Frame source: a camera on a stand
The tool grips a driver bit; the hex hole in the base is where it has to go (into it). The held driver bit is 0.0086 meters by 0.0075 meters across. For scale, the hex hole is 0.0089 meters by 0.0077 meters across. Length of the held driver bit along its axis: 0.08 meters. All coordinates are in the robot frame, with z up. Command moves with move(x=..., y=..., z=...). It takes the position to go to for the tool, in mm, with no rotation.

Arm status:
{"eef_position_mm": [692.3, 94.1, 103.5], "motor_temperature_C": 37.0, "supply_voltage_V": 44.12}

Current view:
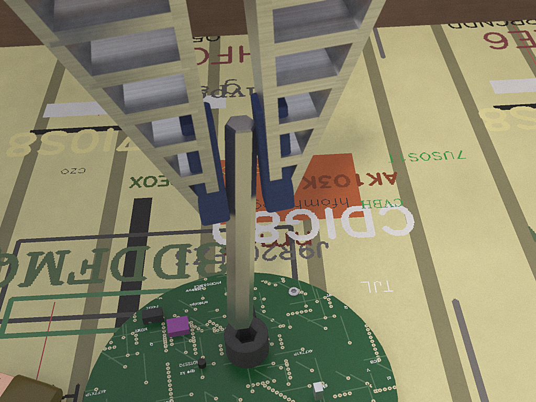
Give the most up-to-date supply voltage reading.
44.12 V
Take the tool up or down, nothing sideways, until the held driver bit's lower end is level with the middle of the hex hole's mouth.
move(x=692.3, y=94.1, z=63.4)
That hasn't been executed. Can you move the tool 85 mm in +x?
move(x=777.3, y=94.1, z=103.5)
